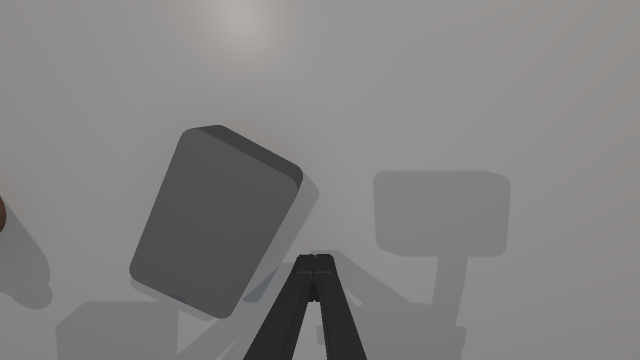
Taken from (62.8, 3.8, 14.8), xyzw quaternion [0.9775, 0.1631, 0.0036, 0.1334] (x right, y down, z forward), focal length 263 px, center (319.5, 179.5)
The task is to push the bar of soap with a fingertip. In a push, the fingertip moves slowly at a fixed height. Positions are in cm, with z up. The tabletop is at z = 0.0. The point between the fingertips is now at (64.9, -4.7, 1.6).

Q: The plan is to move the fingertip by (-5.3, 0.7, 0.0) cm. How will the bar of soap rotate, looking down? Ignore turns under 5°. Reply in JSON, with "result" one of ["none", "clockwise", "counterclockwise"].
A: {"result": "none"}

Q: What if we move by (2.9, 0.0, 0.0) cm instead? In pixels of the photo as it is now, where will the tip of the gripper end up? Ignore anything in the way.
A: (362, 282)
